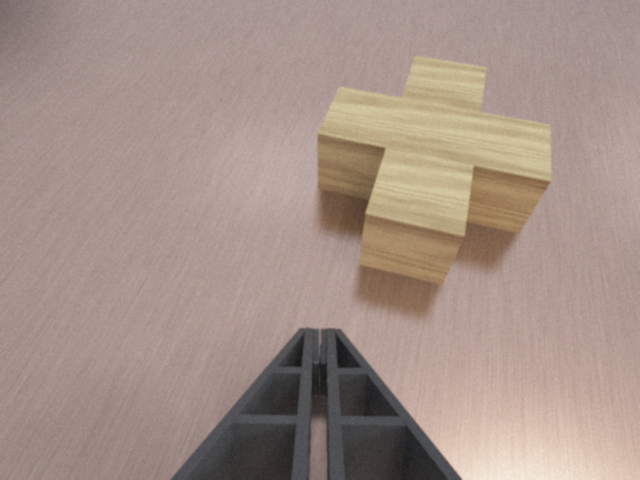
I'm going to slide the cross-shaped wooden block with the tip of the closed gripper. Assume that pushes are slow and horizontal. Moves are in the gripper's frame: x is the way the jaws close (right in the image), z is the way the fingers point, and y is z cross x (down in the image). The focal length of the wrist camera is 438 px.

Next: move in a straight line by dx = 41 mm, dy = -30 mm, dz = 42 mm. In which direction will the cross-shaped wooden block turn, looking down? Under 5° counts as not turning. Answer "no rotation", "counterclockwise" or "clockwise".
counterclockwise

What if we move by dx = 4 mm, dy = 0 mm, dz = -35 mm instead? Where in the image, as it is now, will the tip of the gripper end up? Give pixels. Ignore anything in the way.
(338, 432)
